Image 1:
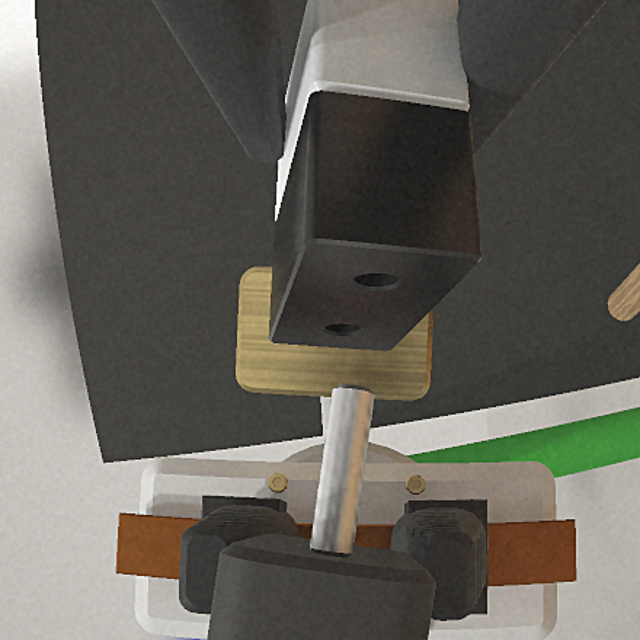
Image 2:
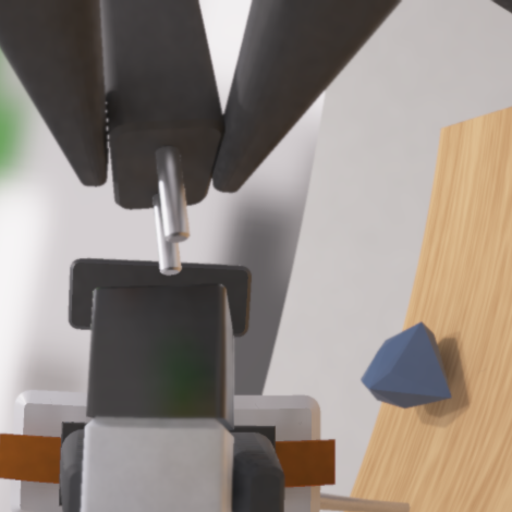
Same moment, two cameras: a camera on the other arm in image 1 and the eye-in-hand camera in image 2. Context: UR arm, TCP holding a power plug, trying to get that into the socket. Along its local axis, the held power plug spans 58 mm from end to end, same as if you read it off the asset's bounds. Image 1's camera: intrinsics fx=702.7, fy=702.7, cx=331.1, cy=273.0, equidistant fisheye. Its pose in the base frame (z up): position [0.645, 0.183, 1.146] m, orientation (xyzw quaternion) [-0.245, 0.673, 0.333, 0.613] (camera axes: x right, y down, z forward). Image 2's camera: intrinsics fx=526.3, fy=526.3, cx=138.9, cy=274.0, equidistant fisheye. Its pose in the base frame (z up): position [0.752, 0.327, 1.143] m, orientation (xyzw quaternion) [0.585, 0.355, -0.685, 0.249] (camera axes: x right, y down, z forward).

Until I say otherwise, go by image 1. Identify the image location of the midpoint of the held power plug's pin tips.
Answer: (354, 401)
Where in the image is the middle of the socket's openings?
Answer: (357, 308)
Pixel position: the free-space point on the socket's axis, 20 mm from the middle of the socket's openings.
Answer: (355, 468)
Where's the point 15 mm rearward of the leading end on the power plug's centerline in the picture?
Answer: (336, 528)
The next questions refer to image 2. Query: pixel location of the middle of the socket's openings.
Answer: (175, 318)
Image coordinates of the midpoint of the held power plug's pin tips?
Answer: (174, 257)
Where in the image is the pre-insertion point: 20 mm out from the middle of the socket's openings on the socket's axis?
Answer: (177, 214)
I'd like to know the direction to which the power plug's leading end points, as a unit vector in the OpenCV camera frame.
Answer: [0.08, 0.95, -0.29]
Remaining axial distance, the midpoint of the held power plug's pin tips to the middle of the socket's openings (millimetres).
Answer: 12.4 mm
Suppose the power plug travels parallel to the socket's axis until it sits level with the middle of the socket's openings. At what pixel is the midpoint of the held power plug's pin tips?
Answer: (173, 322)
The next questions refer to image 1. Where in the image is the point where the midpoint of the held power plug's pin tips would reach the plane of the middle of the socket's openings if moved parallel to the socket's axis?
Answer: (355, 302)
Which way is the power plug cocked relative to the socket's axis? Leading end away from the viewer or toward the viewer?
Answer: toward
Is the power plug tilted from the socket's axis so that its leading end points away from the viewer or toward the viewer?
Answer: toward
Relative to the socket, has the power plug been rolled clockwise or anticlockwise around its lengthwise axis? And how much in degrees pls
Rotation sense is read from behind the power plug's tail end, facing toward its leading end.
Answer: 12° anticlockwise
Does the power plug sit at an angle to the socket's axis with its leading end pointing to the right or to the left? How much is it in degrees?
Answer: 7° right
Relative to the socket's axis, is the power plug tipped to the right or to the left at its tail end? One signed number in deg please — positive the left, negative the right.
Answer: 7
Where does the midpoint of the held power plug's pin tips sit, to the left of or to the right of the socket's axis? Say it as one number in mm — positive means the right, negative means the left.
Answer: -0.3
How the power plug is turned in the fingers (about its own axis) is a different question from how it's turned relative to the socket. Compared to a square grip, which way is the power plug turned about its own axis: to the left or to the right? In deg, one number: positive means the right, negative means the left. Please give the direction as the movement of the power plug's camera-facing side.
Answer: 1
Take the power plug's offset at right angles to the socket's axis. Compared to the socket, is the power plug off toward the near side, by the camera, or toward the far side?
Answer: Toward the near side, 2.5 mm.
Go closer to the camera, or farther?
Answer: Farther.
